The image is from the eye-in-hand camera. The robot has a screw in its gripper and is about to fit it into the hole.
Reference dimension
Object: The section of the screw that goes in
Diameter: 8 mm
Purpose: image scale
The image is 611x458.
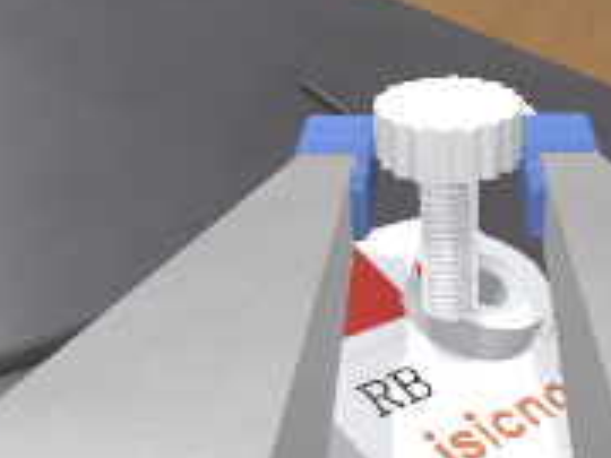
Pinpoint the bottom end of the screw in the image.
[450, 306]
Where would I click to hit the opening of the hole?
[484, 278]
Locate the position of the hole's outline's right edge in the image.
[512, 290]
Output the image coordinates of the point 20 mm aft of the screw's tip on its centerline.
[449, 179]
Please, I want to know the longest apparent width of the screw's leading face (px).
54
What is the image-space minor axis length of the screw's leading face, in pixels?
29
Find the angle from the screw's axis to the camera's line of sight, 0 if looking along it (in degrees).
57
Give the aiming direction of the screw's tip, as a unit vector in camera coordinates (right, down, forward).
[0.01, 0.96, 0.29]
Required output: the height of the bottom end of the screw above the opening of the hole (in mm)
3
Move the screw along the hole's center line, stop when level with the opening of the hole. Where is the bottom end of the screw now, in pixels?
[443, 321]
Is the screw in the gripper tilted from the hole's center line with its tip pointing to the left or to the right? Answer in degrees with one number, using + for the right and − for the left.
21
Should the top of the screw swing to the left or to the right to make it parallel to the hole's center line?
Right
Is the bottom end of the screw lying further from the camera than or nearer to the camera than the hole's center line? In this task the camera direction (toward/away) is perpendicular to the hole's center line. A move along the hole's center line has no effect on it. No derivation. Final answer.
Nearer
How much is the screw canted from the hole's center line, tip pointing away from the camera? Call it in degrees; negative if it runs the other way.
-3
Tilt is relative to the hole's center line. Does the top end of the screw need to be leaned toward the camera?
Yes
